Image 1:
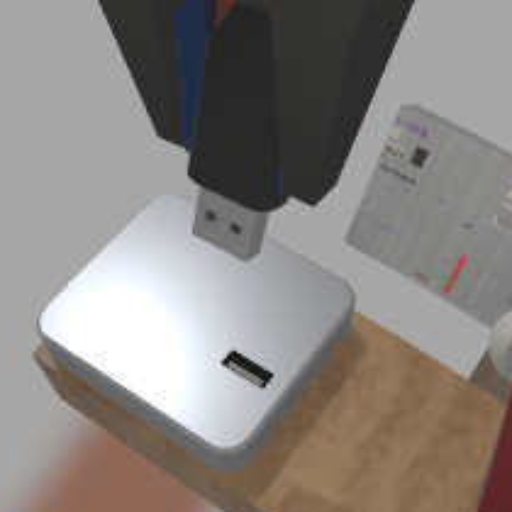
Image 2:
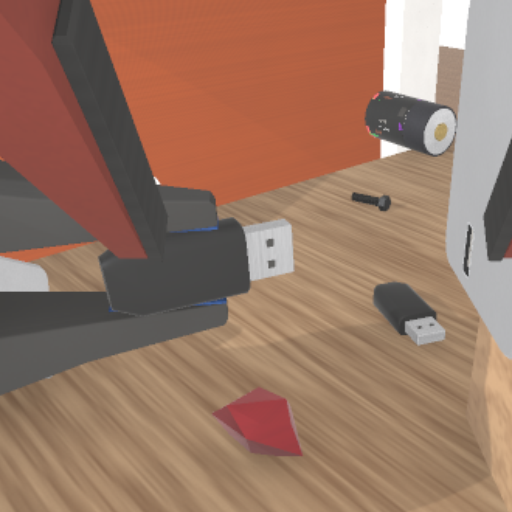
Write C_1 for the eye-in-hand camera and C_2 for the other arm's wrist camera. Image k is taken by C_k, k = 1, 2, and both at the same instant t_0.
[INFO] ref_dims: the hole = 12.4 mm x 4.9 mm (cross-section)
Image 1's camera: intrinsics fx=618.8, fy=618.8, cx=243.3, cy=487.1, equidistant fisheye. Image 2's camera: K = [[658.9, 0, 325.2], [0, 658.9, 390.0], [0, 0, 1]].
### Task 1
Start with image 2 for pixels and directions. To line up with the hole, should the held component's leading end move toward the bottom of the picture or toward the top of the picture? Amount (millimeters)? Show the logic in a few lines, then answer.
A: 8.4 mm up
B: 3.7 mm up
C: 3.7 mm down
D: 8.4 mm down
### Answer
Tip at (289, 245), hole at (468, 250)
Gap along the axis ≈ 44.1 mm
Pushed straight in, it lands at (469, 235)
Its miss has a component of 15.5 px toward the top of the picture
Scale that way ≈ 4.16 px/mm
Offset = 15.5 / 4.16 = 3.7 mm
Final answer: C
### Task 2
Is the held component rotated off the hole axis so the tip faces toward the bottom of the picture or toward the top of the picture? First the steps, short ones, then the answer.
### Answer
Tip at (289, 245)
30 mm back along its center line: (166, 271)
If it were straight, that would be at (162, 252)
The difference has a component of 18.8 px toward the bottom of the picture
At about 4.44 px/mm, that's 18.8 / 4.44 = 4.2 mm
Its back end leans asin(4.2 / 30) = 8° that way, so its tip points toward the top of the picture
Final answer: up
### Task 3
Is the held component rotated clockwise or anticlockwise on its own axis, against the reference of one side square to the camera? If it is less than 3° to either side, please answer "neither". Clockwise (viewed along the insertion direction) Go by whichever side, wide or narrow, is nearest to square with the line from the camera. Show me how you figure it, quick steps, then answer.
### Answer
Across its tip, its midline runs from (288, 221) to (291, 268)
Square to the camera, that would run from (284, 220) to (295, 270)
So it's rolled about 25° clockwise
Final answer: clockwise
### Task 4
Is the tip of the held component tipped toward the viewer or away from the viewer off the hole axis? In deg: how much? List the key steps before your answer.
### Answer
If it were straight, the held component would be seen about 88° from end-on
It's seen about 71° from end-on
Its back end leans 88 - 71 = 17° toward the viewer, so its tip points away from the viewer
Final answer: away, 17°
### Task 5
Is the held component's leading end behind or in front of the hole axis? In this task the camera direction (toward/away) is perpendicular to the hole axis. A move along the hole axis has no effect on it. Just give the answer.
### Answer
in front
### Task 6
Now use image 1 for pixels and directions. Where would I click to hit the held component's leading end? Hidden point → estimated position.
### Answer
(225, 243)
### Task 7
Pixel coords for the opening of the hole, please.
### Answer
(247, 369)
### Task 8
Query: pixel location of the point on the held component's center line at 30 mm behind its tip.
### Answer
(257, 90)
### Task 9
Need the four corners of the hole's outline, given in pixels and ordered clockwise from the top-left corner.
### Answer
(232, 349), (274, 374), (263, 389), (220, 363)
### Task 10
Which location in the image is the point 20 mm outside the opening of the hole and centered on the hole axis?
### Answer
(246, 324)
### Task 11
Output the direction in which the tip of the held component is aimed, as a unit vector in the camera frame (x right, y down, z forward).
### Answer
[-0.18, 0.53, 0.83]
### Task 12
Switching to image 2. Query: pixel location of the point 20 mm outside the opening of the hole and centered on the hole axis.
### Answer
(388, 255)
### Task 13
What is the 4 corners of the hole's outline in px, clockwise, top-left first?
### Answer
(468, 223), (474, 230), (468, 277), (462, 269)
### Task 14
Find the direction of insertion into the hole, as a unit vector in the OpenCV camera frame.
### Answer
[0.99, -0.07, 0.08]
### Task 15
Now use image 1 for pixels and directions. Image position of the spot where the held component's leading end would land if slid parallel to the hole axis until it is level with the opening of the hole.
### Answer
(233, 361)
